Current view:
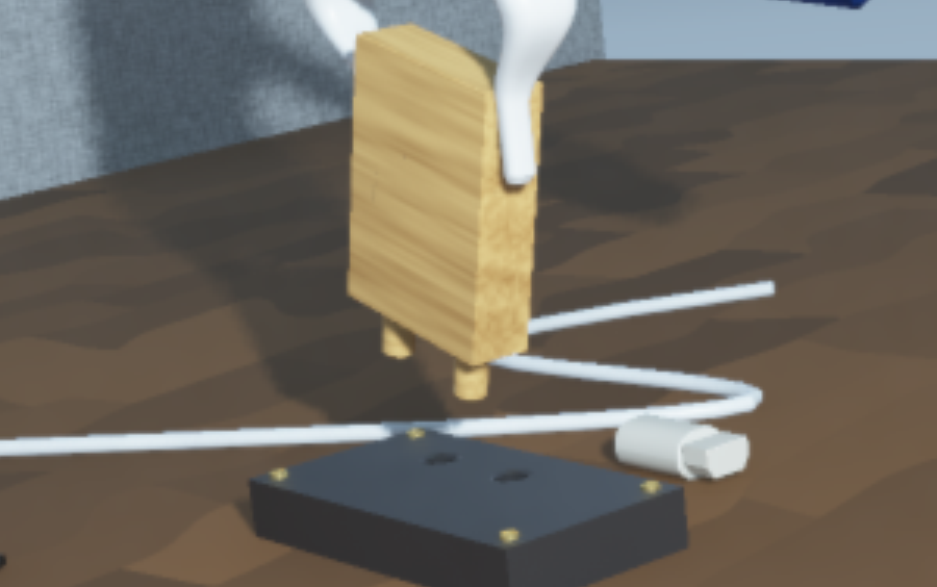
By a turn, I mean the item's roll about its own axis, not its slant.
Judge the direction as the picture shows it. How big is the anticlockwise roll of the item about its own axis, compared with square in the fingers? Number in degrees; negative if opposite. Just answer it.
7
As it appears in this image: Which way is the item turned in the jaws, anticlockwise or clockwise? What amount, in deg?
7 deg anticlockwise
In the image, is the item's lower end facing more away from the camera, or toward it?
away
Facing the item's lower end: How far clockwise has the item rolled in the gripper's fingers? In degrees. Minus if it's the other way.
7
